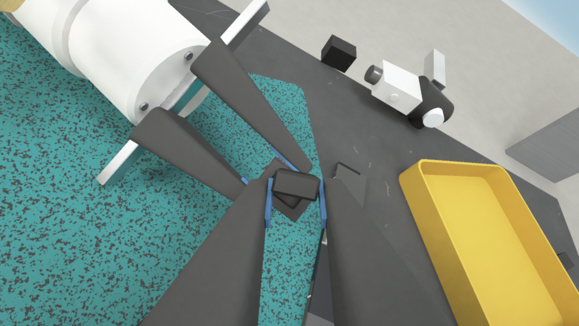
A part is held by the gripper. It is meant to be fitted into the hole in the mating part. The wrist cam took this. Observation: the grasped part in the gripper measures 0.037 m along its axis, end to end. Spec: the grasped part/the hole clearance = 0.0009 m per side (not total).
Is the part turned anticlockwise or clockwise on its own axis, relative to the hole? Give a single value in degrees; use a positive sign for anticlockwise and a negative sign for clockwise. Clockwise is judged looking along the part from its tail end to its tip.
25
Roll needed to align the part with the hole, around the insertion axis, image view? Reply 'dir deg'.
cw 25
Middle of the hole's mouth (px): [284, 191]
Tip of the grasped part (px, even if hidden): [295, 180]
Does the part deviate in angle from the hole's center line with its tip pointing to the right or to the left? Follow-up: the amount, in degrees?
3 degrees right
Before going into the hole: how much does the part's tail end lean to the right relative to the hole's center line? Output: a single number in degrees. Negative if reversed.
-3
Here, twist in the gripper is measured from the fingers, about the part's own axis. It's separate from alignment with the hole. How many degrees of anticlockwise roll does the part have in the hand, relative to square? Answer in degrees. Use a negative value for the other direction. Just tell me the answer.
-12
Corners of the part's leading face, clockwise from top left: [281, 169], [312, 176], [309, 190], [278, 183]
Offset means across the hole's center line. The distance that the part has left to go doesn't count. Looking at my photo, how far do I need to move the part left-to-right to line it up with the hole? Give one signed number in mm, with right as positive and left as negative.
-5 mm
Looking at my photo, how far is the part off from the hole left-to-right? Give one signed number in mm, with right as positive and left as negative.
+5 mm
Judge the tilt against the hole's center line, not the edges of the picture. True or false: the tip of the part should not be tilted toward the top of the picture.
False
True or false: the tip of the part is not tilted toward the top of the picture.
True
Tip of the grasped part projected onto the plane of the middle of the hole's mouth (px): [295, 178]
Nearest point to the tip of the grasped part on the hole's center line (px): [285, 193]
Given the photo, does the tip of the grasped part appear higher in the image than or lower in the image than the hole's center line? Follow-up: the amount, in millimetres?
6 mm higher
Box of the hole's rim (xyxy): [263, 171, 306, 210]
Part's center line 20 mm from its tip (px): [295, 182]
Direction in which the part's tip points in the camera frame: [0.02, 0.00, 1.00]
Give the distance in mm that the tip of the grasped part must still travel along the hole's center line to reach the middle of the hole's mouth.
Unclear from nearly end-on: about 0 to 9 mm. A side view would help.
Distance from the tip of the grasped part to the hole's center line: 8 mm
